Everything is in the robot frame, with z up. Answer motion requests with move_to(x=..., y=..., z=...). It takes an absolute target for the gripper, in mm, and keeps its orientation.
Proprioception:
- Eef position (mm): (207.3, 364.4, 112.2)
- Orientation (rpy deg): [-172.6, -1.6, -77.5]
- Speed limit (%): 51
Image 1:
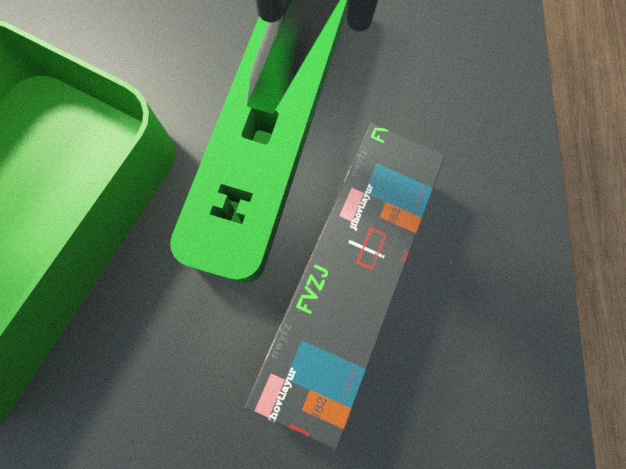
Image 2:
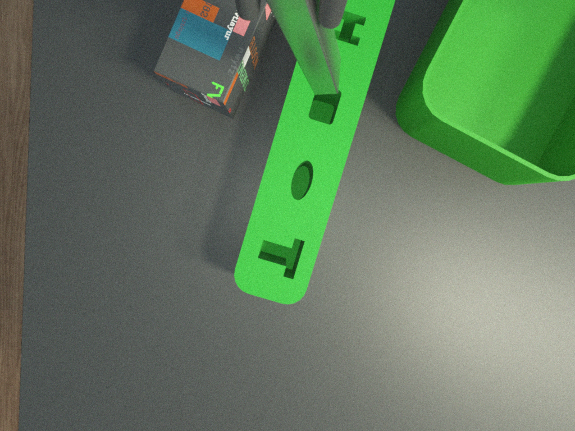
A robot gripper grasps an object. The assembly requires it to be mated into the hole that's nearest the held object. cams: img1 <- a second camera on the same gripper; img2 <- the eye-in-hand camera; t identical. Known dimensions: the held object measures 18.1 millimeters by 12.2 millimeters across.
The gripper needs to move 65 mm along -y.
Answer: move_to(x=207.3, y=299.4, z=112.2)
